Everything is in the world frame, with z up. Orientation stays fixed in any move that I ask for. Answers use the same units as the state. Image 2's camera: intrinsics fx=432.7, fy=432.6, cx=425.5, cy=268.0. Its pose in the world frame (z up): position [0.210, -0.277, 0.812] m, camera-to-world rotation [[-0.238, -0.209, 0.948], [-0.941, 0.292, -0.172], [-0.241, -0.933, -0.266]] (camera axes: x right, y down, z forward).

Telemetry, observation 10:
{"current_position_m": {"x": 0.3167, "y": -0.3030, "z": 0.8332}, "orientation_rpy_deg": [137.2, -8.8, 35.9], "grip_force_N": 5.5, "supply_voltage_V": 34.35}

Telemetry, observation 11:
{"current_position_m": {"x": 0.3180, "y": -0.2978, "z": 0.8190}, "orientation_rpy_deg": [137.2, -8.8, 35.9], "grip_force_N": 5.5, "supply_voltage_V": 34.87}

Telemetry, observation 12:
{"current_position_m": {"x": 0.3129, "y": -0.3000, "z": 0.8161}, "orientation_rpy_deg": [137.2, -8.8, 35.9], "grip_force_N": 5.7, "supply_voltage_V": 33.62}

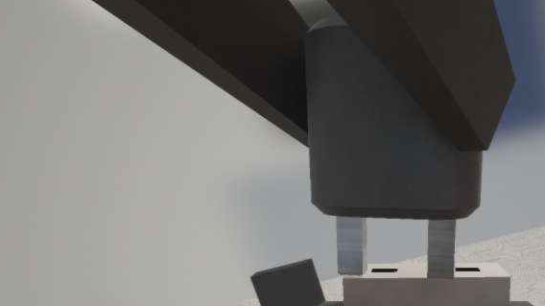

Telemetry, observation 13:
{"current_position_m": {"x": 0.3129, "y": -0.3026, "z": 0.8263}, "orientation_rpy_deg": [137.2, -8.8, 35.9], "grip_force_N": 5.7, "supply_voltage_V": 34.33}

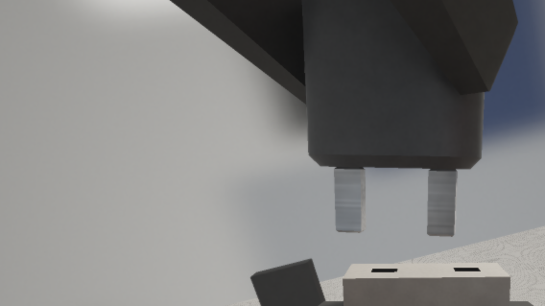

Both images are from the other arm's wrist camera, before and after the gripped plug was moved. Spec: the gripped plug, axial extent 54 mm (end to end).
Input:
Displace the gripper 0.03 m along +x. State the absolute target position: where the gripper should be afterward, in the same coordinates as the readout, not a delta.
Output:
{"x": 0.3429, "y": -0.3026, "z": 0.8263}
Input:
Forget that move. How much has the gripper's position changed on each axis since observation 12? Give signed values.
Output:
{"x": 0.0000, "y": -0.0026, "z": 0.0102}
